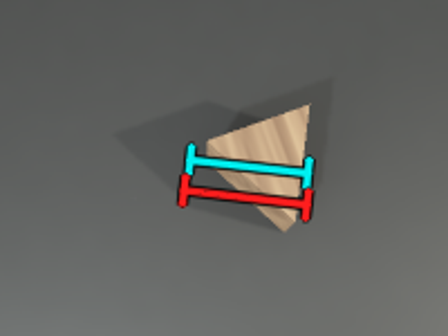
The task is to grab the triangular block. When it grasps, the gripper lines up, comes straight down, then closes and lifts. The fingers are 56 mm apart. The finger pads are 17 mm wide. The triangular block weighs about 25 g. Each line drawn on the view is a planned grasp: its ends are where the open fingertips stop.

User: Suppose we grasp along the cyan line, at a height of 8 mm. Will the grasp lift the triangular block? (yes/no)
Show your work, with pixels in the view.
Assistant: Open fingertips: (190, 160) and (307, 173)
Way in: clear.
The fingers overlap it by 32 mm from their tips.
Width at the pads: 40 mm
Once gripped, the pads press on it head-on.
Weight: about 25 g
Center of mass: (266, 165), 7 mm horizontally from the middle of where it's gripped
The pads can hold that.
Answer: yes
